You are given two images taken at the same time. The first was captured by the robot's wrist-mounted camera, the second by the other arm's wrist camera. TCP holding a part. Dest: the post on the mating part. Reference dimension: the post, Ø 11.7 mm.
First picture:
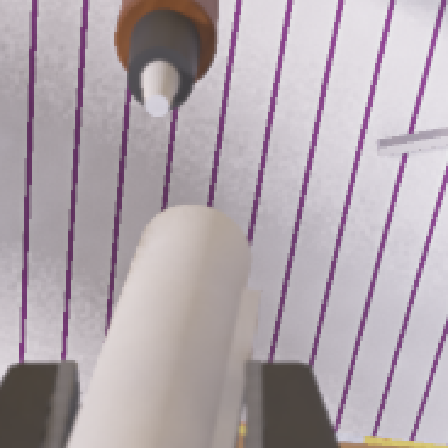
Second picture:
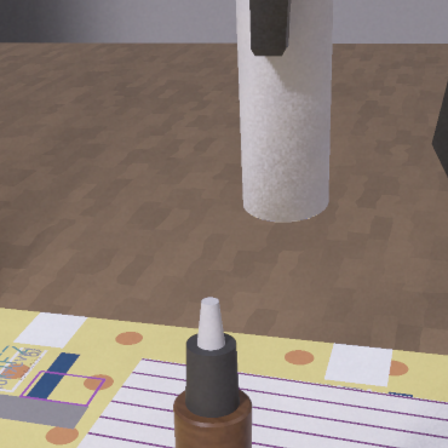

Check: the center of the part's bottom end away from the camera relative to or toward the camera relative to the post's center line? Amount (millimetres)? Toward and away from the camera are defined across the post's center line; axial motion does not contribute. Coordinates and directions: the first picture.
Away, 13.4 mm

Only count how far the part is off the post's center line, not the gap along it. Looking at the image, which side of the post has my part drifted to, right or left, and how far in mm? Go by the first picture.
Right, 7.8 mm

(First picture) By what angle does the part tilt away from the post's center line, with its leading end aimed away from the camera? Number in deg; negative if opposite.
+0.4

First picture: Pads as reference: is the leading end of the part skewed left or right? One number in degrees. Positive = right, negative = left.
+5.8

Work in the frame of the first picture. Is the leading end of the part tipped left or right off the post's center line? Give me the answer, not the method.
Right

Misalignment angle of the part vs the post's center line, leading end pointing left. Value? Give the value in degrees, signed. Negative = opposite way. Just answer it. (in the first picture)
-5.9
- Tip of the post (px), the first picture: (157, 105)
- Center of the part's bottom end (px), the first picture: (195, 254)
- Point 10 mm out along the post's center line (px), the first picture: (153, 135)
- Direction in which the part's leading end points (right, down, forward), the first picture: [0.10, -0.61, 0.79]
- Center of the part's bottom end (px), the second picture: (285, 203)
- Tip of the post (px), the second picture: (210, 301)
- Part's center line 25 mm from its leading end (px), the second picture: (284, 77)
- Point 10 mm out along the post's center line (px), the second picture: (209, 256)
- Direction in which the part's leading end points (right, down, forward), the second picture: [0.10, 0.83, 0.55]
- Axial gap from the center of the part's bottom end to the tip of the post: 19.1 mm
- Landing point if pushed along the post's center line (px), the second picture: (283, 291)
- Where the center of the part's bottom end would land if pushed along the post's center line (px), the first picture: (199, 191)
